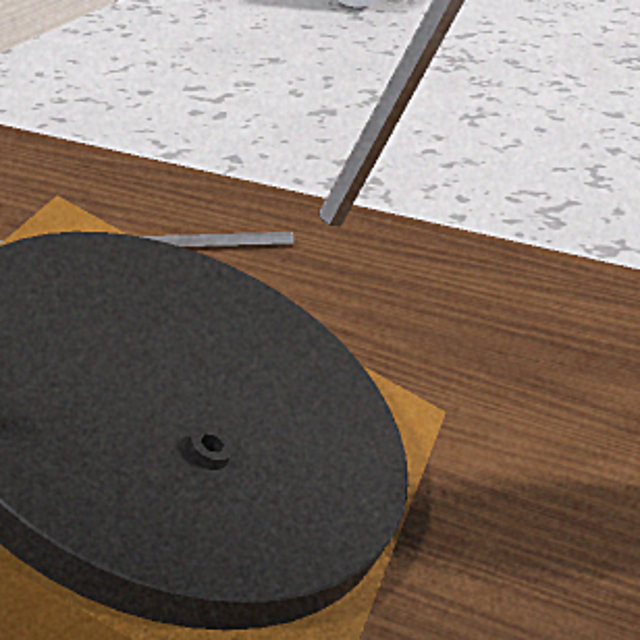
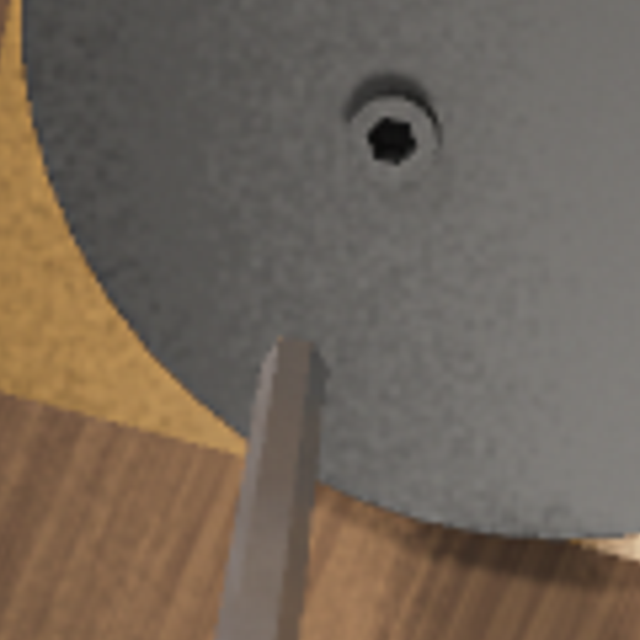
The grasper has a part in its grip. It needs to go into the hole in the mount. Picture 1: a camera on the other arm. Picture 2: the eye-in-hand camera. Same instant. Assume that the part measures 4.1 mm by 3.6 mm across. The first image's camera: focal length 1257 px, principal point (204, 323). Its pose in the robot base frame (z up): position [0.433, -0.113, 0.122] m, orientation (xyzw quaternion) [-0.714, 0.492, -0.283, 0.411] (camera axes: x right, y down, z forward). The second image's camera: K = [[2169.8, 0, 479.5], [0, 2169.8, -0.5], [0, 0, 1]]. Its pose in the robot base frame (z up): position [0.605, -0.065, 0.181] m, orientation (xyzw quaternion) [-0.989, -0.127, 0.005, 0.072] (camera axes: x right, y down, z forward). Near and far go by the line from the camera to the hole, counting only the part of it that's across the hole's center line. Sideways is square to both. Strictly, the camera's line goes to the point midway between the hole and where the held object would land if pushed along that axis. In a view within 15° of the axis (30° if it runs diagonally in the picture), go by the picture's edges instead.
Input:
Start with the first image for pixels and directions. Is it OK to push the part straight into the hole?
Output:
No. Tilt the part's tail end 7 deg to the near side, pivoting on its tip. Twist it 11 deg clockwise, as seen from its tail end. Then push it straight in.
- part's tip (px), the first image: (329, 220)
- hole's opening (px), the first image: (212, 443)
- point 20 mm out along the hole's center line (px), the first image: (256, 358)
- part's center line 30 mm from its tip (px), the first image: (427, 38)
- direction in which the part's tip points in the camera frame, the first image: [-0.39, 0.78, 0.48]
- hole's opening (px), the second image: (391, 141)
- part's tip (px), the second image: (294, 364)
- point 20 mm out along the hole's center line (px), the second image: (358, 217)
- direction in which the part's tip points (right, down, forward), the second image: [-0.03, -0.26, 0.97]
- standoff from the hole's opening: 0.048 m
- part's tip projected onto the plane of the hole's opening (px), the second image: (391, 142)
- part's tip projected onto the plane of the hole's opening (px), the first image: (213, 443)
